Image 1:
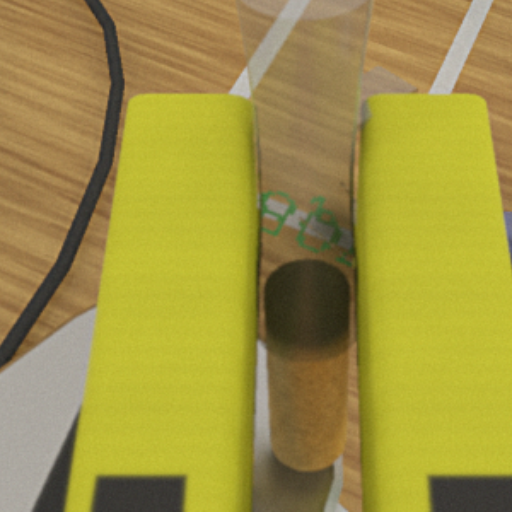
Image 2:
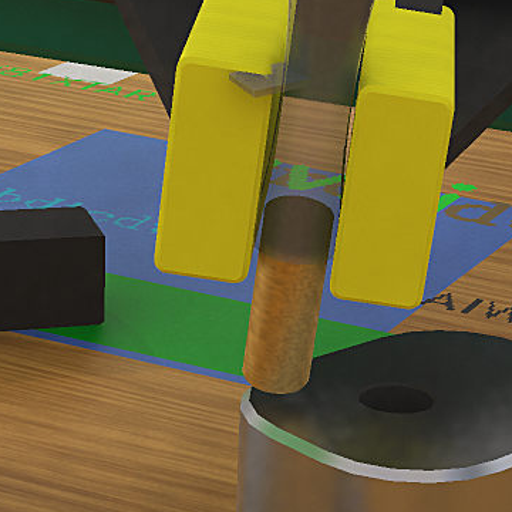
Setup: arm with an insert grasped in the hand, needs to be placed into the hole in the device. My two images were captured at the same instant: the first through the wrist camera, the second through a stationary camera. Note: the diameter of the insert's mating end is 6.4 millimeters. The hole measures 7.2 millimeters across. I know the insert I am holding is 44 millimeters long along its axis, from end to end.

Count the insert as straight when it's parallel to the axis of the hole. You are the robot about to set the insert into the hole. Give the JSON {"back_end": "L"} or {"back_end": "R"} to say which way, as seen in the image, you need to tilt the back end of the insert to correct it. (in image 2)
{"back_end": "L"}
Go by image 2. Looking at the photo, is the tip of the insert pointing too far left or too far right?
It's pointing too far left.
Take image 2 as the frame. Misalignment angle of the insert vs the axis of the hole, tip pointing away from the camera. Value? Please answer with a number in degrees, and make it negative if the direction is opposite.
+11
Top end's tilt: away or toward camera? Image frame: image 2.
toward
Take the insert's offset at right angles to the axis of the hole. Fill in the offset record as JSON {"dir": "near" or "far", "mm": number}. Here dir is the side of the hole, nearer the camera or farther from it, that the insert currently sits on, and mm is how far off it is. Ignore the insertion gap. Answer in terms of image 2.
{"dir": "near", "mm": 1.6}
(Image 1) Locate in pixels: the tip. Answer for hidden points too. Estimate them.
(308, 439)
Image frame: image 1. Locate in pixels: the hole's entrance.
(164, 467)
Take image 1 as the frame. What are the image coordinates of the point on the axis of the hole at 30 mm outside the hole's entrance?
(163, 266)
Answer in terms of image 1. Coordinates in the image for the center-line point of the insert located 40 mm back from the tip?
(305, 40)
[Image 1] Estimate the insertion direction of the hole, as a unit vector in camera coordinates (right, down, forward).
[-0.09, 0.66, 0.75]
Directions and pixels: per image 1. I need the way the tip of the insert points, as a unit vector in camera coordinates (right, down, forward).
[0.01, 0.79, 0.61]
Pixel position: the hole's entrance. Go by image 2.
(397, 397)
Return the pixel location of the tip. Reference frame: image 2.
(275, 375)
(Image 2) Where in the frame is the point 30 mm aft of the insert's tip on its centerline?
(317, 94)
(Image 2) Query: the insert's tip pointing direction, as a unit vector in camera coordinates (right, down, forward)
[-0.18, 0.84, 0.51]
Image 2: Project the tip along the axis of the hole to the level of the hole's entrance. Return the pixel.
(274, 397)
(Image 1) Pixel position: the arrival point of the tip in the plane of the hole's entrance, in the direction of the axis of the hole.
(305, 451)
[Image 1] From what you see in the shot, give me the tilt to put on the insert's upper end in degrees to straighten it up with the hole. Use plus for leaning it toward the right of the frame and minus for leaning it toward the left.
6°
